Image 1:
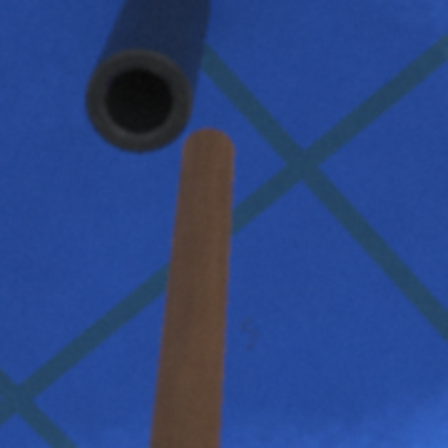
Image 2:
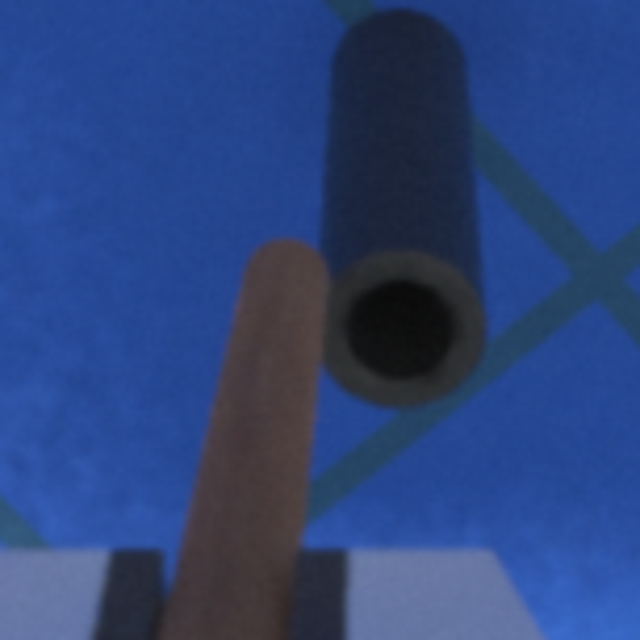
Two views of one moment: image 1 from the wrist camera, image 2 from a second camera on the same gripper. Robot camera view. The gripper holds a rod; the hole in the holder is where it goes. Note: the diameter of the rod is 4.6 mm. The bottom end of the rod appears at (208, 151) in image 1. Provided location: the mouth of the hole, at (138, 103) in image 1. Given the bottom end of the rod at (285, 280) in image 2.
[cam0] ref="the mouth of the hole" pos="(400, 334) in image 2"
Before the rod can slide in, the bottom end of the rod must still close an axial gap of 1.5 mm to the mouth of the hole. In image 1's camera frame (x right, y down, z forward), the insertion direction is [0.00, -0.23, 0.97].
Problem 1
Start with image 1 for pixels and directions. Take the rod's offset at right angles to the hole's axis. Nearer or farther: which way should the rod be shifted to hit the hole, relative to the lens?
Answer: Nearer
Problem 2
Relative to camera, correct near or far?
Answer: Near
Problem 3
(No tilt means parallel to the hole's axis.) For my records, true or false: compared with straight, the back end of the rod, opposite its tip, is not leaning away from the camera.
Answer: False
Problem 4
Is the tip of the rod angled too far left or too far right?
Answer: Too far left
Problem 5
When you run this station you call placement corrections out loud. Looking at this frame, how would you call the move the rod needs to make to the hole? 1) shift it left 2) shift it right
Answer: 1
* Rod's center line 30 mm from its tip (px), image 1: (191, 358)
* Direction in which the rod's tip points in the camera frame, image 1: [0.00, -0.42, 0.91]
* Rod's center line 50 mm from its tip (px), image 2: (230, 618)
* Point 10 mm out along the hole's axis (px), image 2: (400, 422)
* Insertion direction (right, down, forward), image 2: [0.00, -0.23, 0.97]
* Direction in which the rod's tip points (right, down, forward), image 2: [0.00, -0.03, 1.00]
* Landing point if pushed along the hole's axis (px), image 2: (286, 268)
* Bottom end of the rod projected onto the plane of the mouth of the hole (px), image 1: (209, 146)
